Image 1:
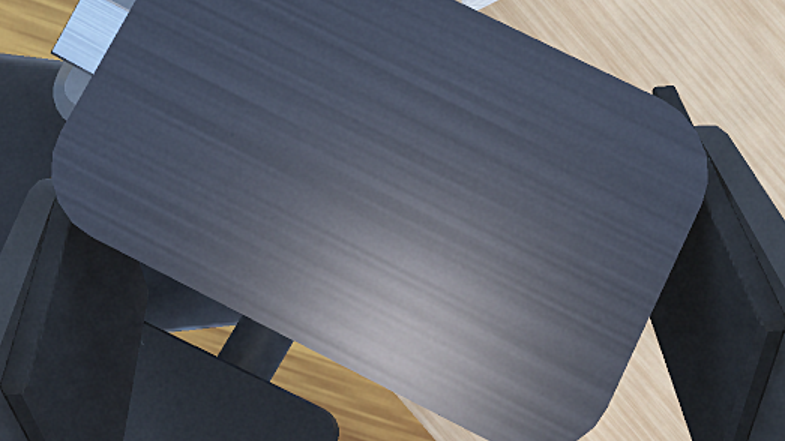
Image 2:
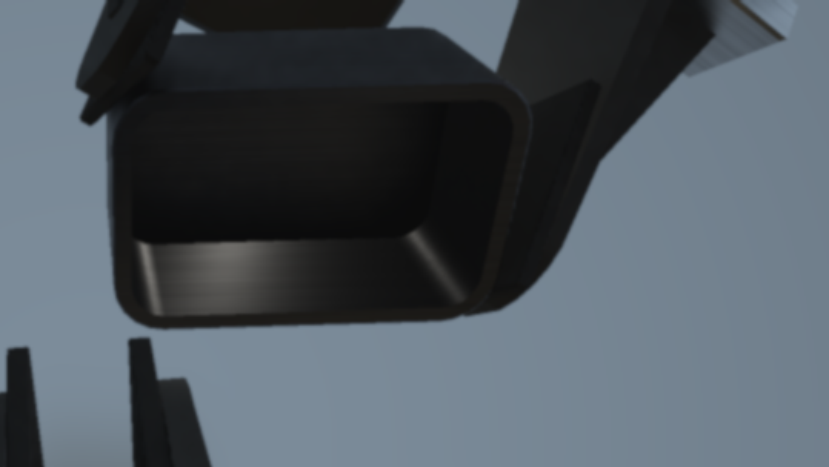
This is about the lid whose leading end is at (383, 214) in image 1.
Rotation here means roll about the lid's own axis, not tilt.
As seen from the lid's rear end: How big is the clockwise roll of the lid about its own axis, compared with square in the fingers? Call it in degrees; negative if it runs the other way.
32
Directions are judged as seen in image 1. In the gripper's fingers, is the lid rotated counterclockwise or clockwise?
clockwise
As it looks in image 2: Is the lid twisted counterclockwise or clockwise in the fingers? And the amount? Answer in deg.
counterclockwise, 32 deg
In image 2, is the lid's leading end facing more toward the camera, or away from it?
toward
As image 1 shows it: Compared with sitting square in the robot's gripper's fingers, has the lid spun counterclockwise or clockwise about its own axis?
clockwise
